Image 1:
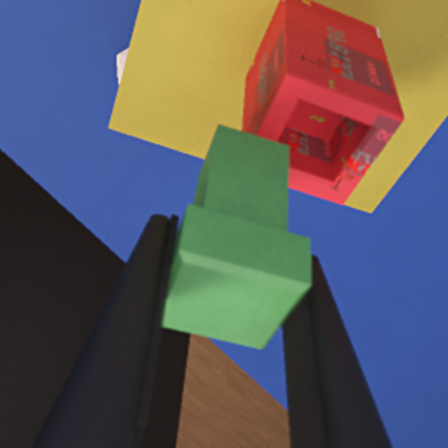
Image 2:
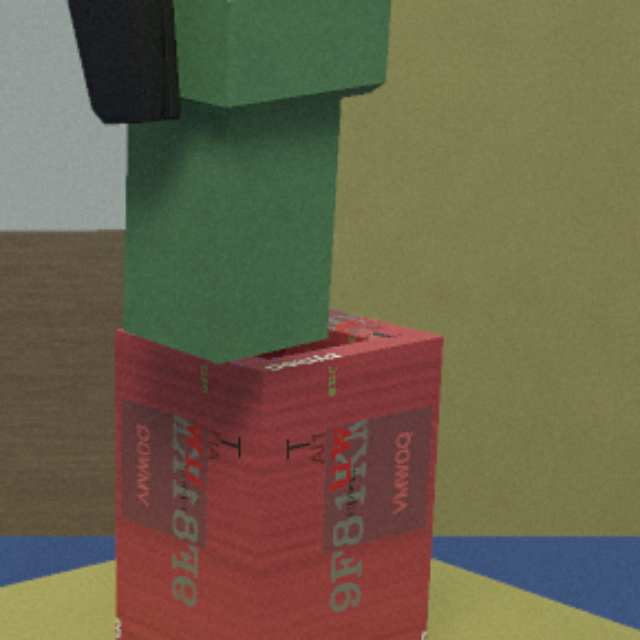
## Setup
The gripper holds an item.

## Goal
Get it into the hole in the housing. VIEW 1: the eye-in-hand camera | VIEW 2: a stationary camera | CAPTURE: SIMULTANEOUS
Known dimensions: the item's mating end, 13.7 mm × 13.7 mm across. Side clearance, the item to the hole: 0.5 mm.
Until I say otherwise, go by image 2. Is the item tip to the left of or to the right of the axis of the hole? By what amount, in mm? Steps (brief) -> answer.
Tip at (224, 334), hole at (277, 333)
Gap along the axis ≈ 2.8 mm
Pushed straight in, it lands at (224, 364)
Its miss has a component of 52.3 px left
Scale that way ≈ 10.26 px/mm
Offset = 52.3 / 10.26 = 5.1 mm
Answer: Left, 5.1 mm
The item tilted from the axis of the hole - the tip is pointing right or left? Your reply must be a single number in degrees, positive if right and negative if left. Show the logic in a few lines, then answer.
Tip at (224, 334)
20 mm back along its center line: (233, 118)
If it were straight, that would be at (228, 116)
The difference has a component of 4.8 px right
At about 11.02 px/mm, that's 4.8 / 11.02 = 0.4 mm
Its tail end leans asin(0.4 / 20) = 1° that way, so its tip points left
Answer: -1
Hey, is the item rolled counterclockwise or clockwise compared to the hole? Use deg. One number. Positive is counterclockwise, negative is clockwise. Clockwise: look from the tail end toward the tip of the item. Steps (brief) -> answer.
Across its tip, its midline runs from (170, 347) to (277, 322)
Matched to the hole, that would run from (168, 346) to (279, 323)
So it's rolled about 3° counterclockwise
Answer: +3
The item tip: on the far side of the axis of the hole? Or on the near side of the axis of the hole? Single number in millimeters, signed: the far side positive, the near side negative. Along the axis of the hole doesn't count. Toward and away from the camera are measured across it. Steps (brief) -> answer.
Image 2: tip at (224, 334), hole at (277, 333)
Image 1: tip at (242, 161), hole at (317, 146)
Let g be the gap along the axis, d the offset away from image 2's camera, and s the offset to the right in image 2
s ≈ -5.1 mm
In image 2 it looks -0.2 mm out along the axis: 0.98 g + 0.22 d = -0.2
In image 1 it looks -14.3 mm across the axis (right is positive): 0.94 d + 0.33 s = -14.3
Solving: g = 2.8 mm, d = -13.4 mm
Answer: -13.4
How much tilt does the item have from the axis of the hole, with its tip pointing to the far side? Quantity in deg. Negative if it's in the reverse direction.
+3
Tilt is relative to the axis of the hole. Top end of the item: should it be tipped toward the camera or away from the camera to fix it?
away
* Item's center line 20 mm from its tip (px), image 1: (233, 242)
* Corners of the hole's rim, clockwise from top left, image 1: (299, 102), (372, 129), (334, 184), (266, 162)
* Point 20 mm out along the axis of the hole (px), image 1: (324, 220)
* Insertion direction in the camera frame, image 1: [0.04, -0.70, 0.72]
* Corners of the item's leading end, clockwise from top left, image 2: (123, 331), (230, 308), (327, 338), (218, 363)
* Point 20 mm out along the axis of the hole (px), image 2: (282, 126)
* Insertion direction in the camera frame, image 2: [0.02, 0.91, 0.42]
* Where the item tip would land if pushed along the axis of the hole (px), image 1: (243, 152)
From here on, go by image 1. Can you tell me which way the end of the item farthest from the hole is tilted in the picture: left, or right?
Left
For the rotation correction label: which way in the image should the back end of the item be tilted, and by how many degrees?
Right, 2°
